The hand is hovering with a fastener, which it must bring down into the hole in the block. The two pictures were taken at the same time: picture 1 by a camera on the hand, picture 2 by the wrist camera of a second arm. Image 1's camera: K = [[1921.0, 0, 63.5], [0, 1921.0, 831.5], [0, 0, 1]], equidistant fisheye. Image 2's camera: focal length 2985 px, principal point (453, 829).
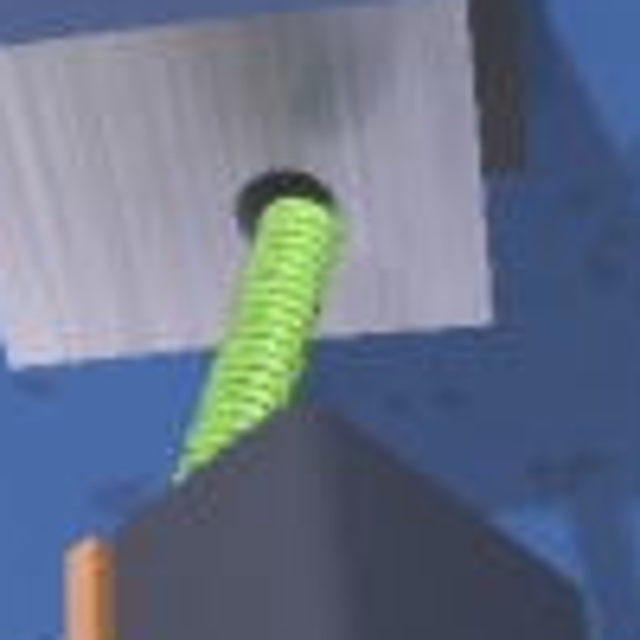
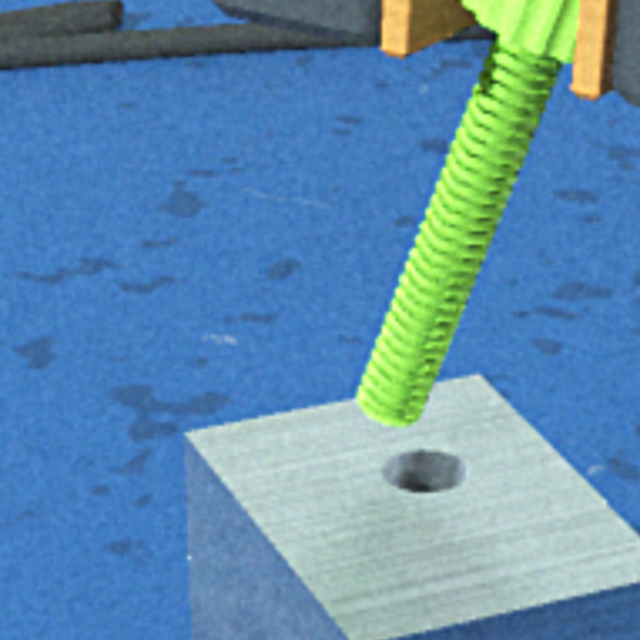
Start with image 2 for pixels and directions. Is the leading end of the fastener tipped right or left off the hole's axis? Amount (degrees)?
left, 17°

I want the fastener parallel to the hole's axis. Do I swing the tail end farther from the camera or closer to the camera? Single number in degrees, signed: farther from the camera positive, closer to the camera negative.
9

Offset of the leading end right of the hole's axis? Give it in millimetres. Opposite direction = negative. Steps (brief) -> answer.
Leading end at (388, 406), hole at (424, 471)
Gap along the axis ≈ 5.1 mm
Pushed straight in, it lands at (387, 469)
Its miss has a component of 37.2 px left
Scale that way ≈ 13.85 px/mm
Offset = 37.2 / 13.85 = 2.7 mm
Answer: -2.7

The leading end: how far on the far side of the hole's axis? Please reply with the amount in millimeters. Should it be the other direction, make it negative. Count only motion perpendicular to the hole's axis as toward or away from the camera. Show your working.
Image 2: leading end at (388, 406), hole at (424, 471)
Image 1: leading end at (303, 225), hole at (286, 212)
Let g be the gap along the axis, d the offset away from image 2's camera, and s the offset to the right in image 2
s ≈ -2.7 mm
In image 2 it looks 4.5 mm out along the axis: 0.87 g + 0.49 d = 4.5
In image 1 it looks 1.0 mm across the axis (right is positive): 0.95 d - 0.3 s = 1.0
Solving: g = 5.1 mm, d = 0.2 mm
Answer: 0.2
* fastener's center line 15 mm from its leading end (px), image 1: (239, 425)
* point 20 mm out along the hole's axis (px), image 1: (286, 420)
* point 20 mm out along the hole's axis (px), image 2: (429, 213)
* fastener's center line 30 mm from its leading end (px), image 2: (528, 50)
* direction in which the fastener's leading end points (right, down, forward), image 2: [-0.32, 0.67, 0.67]
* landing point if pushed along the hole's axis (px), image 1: (302, 178)
